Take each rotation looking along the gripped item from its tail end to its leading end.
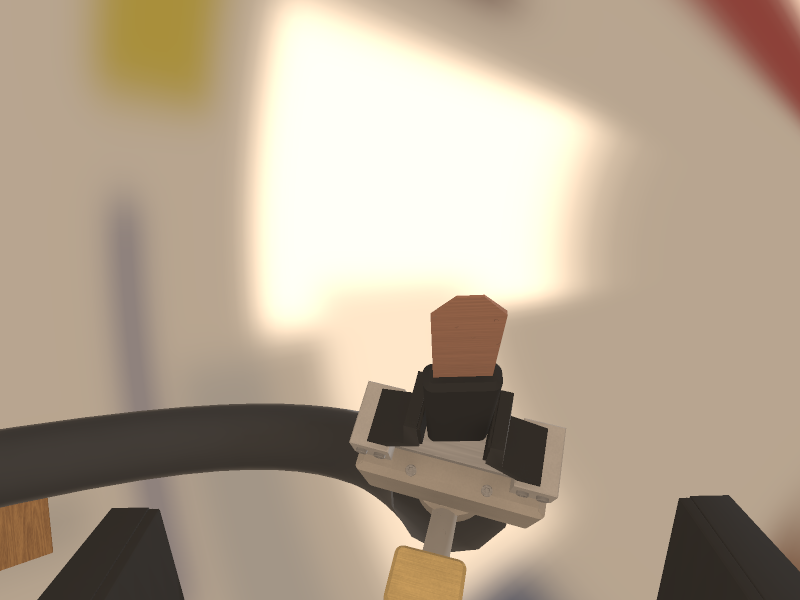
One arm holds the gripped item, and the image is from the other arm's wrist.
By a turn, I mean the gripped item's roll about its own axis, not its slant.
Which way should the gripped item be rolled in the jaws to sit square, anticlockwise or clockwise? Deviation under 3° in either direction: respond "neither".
anticlockwise
